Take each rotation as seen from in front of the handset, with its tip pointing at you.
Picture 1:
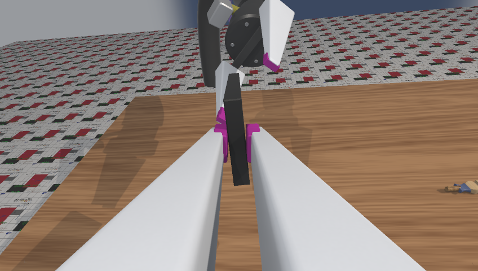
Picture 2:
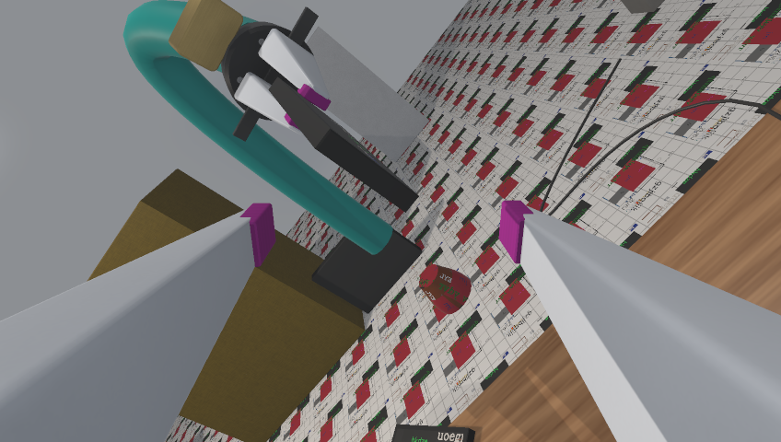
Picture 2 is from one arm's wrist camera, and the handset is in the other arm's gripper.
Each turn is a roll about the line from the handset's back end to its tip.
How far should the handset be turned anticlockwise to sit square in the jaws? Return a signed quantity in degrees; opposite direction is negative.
5

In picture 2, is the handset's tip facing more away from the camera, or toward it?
Toward

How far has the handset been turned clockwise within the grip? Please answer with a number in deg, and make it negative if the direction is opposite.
5
